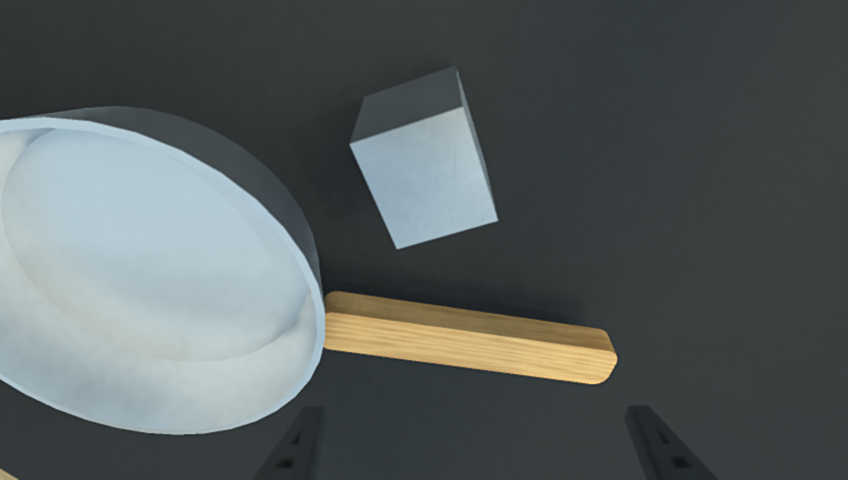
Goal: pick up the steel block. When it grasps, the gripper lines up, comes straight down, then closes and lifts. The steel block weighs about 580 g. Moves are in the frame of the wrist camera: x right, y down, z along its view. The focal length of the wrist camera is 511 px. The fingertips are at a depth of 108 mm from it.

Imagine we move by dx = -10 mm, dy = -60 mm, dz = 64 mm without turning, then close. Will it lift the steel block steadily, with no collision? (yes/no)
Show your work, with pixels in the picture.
Open fingertips: (333, 170) and (520, 169)
Their height above the table: 41 mm
Way in: clear.
The fingers overlap it by 5 mm from their tips.
Width at the pads: 40 mm
Once gripped, the pads press on it about 20° from head-on.
Weight: about 580 g
Center of mass: (427, 154), 3 mm horizontally from the middle of where it's gripped
The pads can hold that.
Answer: yes
